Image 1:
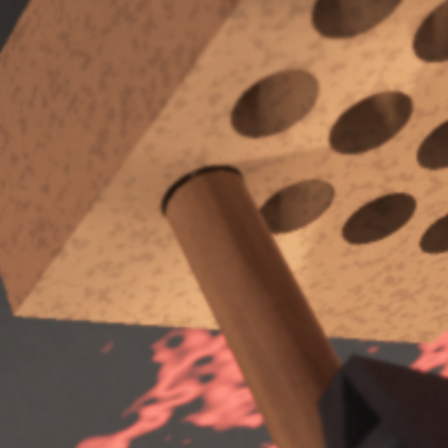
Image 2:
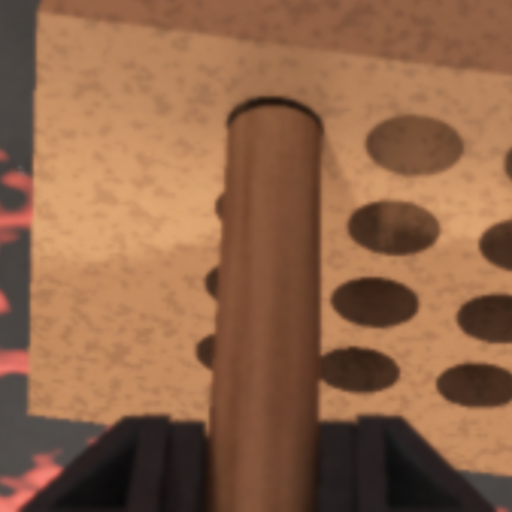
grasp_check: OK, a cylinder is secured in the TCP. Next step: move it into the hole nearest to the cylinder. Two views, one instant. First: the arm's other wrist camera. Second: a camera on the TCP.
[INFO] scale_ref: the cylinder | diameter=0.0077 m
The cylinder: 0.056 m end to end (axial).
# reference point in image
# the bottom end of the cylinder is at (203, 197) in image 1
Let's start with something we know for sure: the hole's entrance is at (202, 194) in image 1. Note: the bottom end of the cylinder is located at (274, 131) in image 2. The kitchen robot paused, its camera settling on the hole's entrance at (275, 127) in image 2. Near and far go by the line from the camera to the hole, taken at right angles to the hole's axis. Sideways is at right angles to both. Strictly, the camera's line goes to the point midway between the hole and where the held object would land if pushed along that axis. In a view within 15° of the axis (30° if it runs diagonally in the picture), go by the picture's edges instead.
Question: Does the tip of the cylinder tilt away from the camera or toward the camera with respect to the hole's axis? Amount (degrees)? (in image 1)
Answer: 3° away

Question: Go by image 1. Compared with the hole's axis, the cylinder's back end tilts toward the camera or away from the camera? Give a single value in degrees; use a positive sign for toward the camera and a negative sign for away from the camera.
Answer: 3

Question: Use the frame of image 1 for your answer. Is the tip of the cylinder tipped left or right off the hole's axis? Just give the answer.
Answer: left

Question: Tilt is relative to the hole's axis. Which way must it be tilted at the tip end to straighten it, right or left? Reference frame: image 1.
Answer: right

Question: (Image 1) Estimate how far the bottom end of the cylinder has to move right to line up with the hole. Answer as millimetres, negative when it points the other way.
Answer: 0.0
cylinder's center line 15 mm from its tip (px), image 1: (267, 323)
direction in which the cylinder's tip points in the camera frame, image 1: [-0.29, -0.80, 0.52]
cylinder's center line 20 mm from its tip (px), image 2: (266, 359)
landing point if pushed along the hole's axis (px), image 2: (275, 127)
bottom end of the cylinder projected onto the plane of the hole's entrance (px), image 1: (202, 194)
